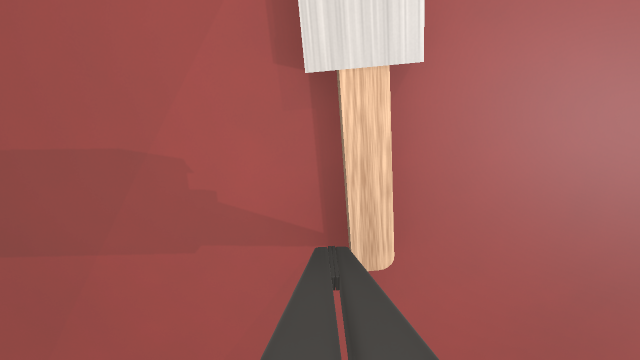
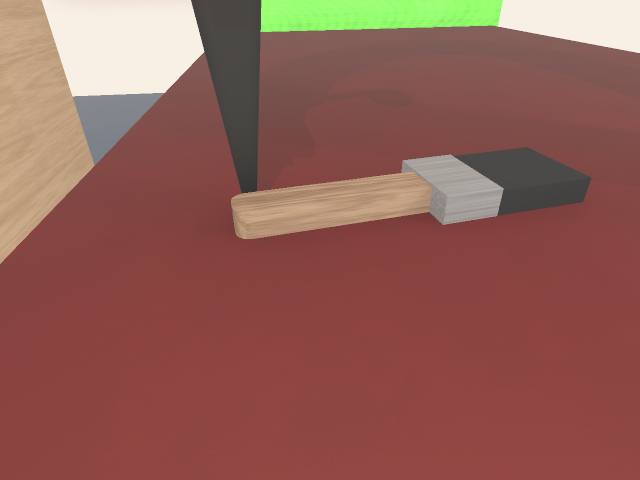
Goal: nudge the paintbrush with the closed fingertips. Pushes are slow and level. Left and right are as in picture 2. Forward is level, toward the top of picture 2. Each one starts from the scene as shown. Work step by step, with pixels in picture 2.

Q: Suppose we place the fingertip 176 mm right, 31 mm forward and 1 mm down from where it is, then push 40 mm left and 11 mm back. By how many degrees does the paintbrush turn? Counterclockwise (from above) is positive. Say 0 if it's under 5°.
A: Center of mass: (432, 189)
Path: (606, 163) to (536, 173)
The line of the push goes through the center of mass.
That leaves almost no lever to turn it.
Answer: 0

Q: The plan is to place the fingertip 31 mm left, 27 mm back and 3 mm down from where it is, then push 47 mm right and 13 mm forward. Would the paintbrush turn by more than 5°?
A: Center of mass: (432, 189)
Path: (161, 228) to (283, 211)
The line of the push goes through the center of mass.
That leaves almost no lever to turn it.
Answer: No.

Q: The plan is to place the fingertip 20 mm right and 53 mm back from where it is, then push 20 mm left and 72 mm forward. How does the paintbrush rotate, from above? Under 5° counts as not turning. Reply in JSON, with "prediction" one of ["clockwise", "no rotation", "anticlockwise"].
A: Center of mass: (432, 189)
Path: (285, 257) to (255, 174)
Looking along the push, its line passes 76 mm left of the center of mass.
Pushing on the left turns it clockwise.
Answer: {"prediction": "clockwise"}
